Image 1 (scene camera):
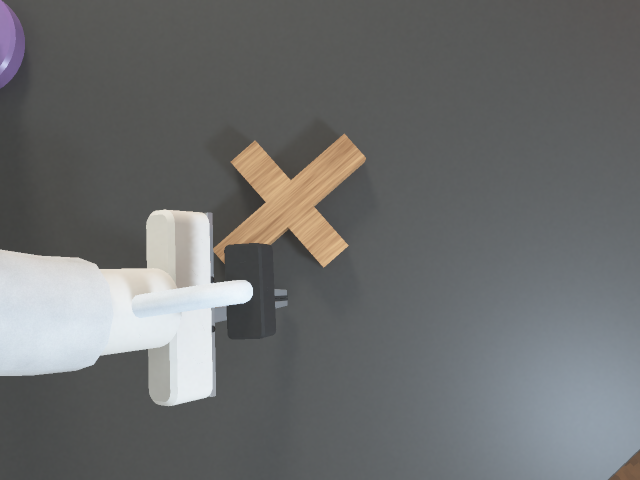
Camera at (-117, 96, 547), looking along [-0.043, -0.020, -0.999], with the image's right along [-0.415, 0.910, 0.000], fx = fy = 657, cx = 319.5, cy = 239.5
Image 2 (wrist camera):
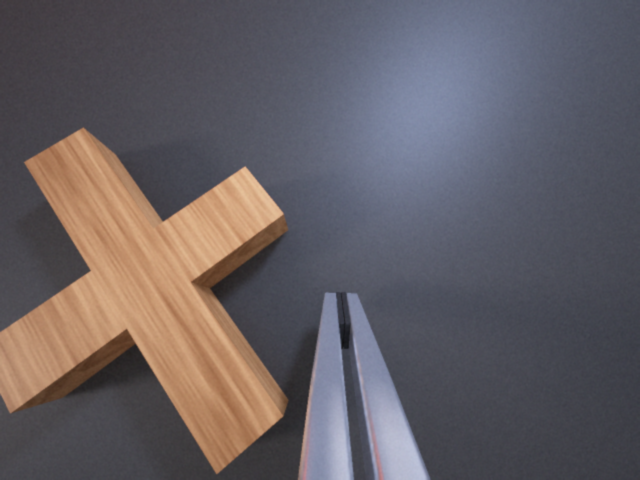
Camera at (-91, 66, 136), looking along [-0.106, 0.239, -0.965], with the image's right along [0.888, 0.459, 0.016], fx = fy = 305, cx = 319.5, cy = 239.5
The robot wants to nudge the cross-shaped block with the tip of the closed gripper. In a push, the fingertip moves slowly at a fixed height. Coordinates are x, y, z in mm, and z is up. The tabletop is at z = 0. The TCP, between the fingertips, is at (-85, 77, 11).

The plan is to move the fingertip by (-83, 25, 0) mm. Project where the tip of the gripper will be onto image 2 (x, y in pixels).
(199, 166)

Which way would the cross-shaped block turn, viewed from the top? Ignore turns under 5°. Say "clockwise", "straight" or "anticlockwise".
anticlockwise

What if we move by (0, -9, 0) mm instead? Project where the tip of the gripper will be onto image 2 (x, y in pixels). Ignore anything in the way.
(330, 323)
